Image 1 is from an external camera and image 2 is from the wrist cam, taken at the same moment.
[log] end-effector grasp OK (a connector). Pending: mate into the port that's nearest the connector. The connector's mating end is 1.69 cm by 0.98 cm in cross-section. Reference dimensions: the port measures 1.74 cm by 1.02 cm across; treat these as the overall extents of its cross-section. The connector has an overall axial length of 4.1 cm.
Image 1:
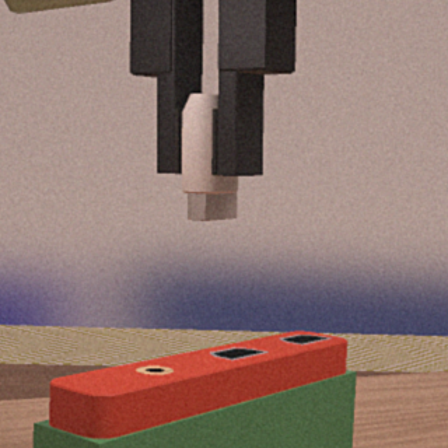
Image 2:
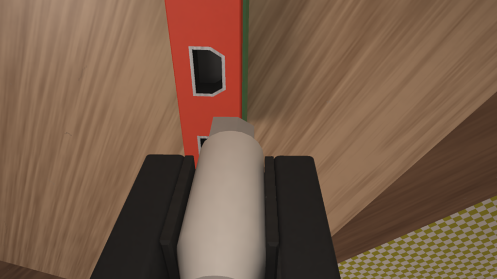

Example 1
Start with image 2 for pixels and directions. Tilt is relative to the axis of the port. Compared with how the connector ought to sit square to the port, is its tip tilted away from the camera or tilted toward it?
Away from the camera
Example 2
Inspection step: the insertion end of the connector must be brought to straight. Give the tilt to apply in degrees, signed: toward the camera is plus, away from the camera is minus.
2°
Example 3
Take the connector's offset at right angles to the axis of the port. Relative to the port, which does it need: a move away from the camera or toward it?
away
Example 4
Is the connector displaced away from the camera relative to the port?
No
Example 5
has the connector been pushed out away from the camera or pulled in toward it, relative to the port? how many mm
pulled in toward the camera, 4.0 mm
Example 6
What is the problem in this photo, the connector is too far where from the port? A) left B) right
B
